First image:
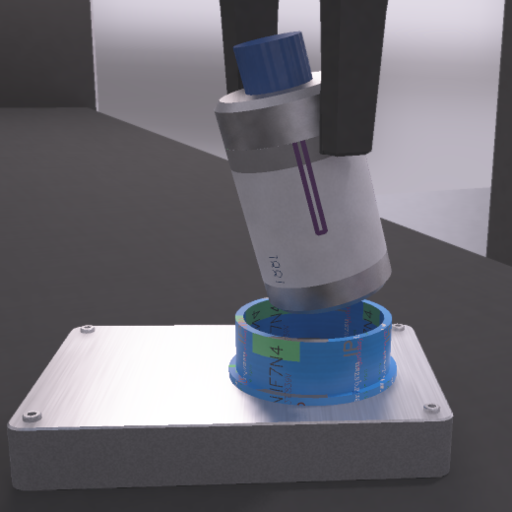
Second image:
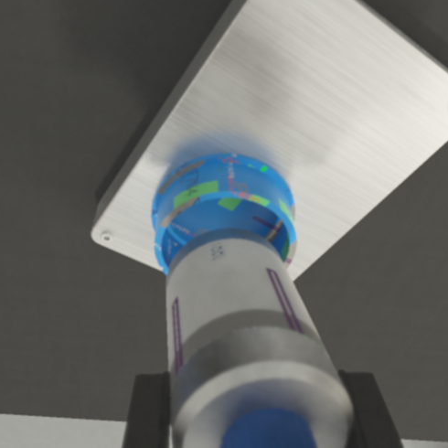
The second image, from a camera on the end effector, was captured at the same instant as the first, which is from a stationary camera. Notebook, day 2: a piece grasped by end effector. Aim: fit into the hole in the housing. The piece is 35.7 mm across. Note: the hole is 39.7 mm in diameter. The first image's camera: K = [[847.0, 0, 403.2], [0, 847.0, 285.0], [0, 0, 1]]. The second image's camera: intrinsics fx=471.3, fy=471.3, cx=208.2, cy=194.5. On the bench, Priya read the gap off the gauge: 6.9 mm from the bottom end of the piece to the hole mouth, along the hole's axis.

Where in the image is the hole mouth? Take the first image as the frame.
(314, 315)
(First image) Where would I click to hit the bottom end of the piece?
(331, 289)
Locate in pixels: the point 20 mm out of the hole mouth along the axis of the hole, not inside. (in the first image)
(315, 246)
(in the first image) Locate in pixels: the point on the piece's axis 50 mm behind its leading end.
(287, 117)
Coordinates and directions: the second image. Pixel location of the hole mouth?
(225, 248)
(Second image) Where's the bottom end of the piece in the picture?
(224, 278)
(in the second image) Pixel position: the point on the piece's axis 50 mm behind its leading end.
(257, 408)
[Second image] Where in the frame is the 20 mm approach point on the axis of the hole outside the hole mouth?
(229, 299)
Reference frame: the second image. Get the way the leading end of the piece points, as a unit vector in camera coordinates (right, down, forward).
[-0.10, -0.38, 0.92]
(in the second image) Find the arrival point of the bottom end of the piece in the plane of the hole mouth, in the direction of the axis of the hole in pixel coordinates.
(223, 261)
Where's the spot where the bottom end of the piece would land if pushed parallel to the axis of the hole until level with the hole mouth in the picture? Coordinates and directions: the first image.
(331, 312)
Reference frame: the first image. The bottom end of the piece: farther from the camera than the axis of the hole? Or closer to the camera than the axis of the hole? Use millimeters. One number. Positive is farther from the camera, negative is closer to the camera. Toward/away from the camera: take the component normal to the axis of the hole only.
+3.1
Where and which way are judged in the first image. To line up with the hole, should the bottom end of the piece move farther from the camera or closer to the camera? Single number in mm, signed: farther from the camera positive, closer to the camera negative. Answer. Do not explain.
-3.1
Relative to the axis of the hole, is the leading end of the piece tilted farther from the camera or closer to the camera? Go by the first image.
farther
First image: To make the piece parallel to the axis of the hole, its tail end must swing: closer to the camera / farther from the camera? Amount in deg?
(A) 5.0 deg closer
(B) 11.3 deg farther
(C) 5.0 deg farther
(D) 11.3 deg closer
C
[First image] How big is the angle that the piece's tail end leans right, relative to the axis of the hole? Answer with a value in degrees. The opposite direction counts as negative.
-14.6
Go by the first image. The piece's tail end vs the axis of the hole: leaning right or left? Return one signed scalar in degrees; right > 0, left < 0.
-14.6
